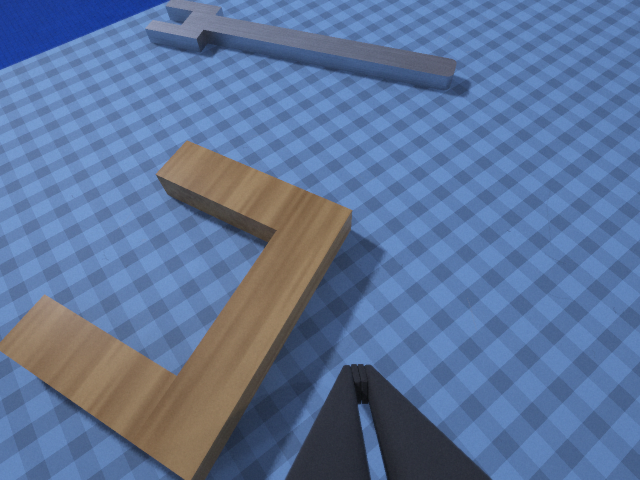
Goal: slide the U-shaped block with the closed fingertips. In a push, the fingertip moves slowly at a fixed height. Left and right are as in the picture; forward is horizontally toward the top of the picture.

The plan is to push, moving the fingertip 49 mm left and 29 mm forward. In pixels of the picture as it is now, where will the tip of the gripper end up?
[240, 306]

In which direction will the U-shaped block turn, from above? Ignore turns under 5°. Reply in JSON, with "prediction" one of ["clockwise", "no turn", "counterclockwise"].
{"prediction": "no turn"}

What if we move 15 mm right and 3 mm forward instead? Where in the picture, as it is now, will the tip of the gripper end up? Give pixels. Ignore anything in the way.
[395, 366]

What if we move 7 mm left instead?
[340, 374]

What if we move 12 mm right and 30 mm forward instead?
[381, 301]
